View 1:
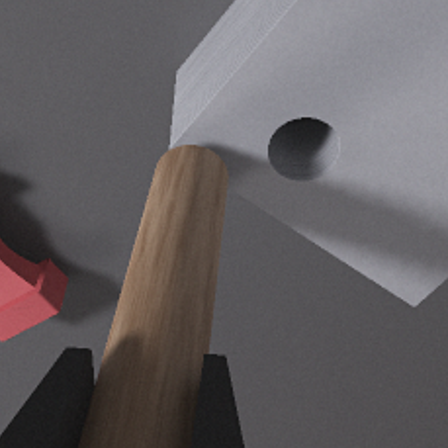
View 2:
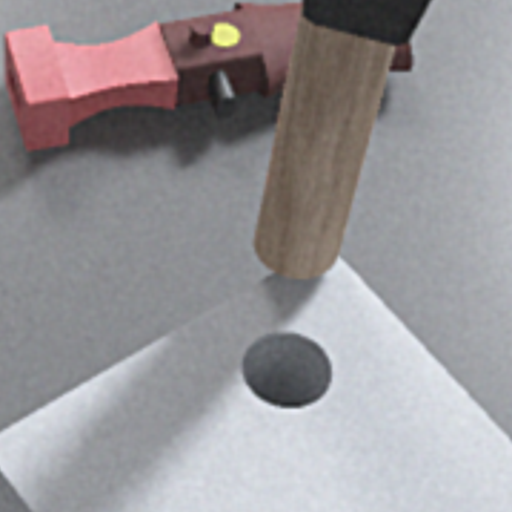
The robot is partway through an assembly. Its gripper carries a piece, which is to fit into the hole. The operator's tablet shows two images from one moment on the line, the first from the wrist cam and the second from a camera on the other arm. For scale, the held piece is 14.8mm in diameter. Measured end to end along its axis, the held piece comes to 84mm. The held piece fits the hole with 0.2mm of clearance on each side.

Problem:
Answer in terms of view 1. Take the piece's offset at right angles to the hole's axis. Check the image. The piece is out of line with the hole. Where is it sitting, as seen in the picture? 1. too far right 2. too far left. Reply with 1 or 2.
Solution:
2
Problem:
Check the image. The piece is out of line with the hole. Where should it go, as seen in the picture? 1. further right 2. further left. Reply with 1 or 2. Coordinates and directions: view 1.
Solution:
1
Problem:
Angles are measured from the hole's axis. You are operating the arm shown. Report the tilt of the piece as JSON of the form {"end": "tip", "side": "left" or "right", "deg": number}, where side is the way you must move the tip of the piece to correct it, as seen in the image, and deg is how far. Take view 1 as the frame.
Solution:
{"end": "tip", "side": "left", "deg": 5}
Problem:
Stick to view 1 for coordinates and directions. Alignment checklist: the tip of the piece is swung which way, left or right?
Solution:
right
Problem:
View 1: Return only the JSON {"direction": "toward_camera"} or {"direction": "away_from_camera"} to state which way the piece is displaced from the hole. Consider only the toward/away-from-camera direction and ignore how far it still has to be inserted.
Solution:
{"direction": "away_from_camera"}
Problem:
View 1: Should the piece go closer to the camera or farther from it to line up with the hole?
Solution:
Closer
